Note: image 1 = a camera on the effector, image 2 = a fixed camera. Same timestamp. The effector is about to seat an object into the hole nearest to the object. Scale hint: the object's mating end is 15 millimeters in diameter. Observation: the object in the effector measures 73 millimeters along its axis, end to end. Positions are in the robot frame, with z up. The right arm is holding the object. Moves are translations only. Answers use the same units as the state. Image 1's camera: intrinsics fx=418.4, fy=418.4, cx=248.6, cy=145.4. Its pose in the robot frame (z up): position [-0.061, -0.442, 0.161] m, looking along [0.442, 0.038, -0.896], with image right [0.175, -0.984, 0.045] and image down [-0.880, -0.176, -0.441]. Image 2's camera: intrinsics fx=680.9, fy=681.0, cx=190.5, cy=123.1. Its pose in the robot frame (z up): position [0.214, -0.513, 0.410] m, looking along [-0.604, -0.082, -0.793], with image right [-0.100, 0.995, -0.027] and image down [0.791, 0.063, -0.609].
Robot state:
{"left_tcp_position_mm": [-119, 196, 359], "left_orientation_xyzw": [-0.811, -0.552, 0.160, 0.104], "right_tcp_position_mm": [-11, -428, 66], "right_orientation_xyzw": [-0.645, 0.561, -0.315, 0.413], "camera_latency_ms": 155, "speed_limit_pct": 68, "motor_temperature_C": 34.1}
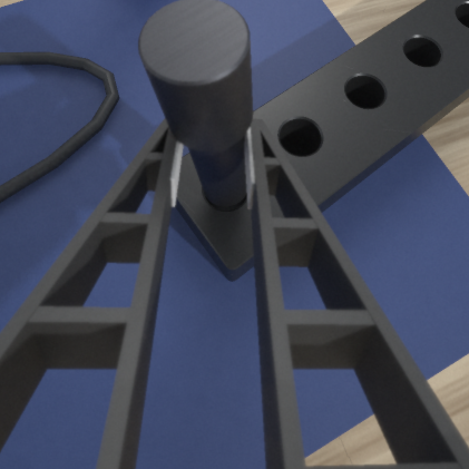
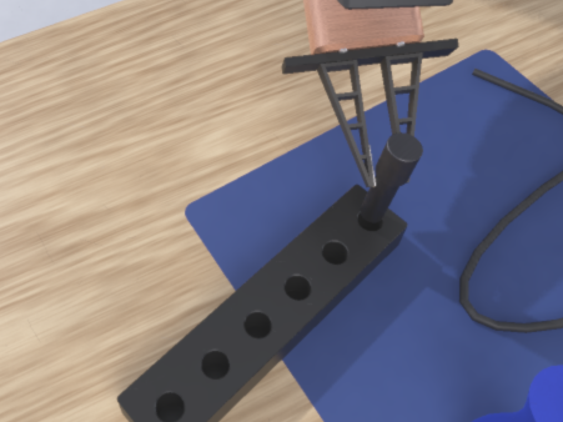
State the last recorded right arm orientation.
[-0.645, 0.561, -0.315, 0.413]

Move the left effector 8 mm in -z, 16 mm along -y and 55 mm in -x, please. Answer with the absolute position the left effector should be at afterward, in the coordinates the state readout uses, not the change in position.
[-174, 180, 351]

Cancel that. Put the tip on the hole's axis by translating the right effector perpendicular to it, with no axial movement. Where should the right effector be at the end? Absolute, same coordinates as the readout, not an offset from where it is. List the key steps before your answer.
Now at [-11, -428, 66]
Move by [1, 0, 0]
x: -11 + 1 = -10
y: -428 + 0 = -428
z: 66 + 0 = 66
So: [-10, -428, 66]
